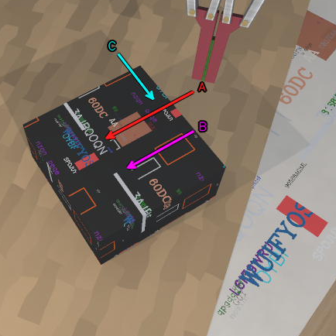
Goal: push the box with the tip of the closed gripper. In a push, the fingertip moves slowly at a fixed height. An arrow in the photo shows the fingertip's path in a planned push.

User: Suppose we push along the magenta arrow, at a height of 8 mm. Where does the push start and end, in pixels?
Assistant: From (192, 131) to (128, 167)

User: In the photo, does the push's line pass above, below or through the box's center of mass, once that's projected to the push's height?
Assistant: Through it

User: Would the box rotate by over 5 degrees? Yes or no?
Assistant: No
